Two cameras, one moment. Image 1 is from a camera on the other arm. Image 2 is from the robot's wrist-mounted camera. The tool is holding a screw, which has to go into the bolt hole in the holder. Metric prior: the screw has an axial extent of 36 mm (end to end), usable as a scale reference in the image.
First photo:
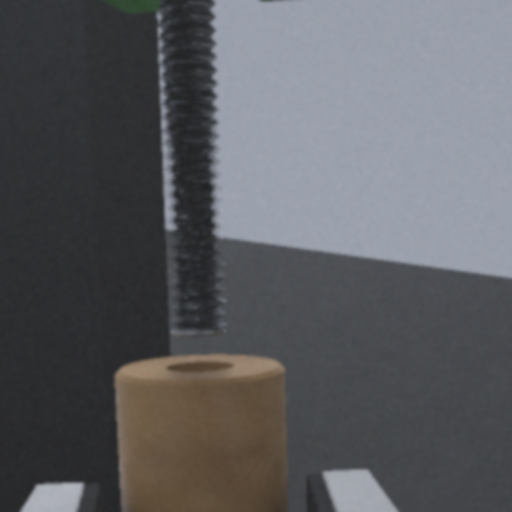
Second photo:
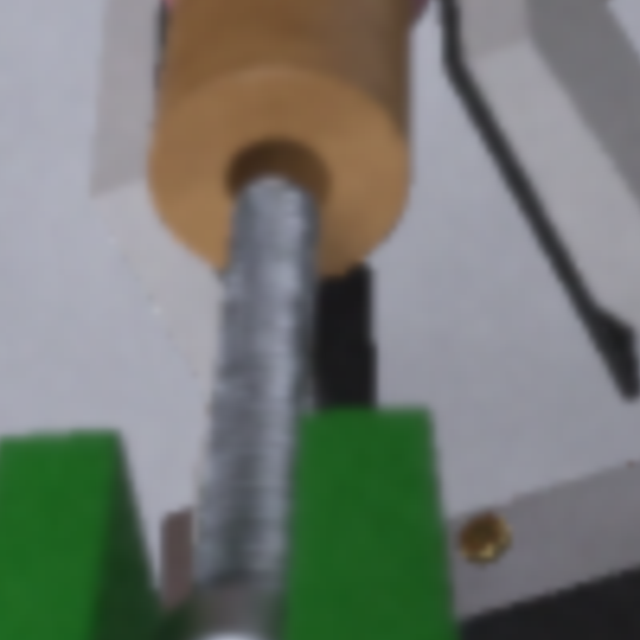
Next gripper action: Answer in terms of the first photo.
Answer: It's lined up and straight, so push it straight in.
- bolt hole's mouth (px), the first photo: (200, 366)
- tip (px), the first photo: (198, 333)
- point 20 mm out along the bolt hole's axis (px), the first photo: (191, 134)
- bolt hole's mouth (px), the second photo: (278, 182)
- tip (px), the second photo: (275, 213)
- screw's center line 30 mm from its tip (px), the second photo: (244, 605)
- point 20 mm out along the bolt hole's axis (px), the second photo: (259, 418)
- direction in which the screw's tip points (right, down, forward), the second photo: [0.00, -0.72, 0.69]
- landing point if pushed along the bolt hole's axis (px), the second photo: (278, 182)
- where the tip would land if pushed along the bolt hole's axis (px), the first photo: (200, 366)
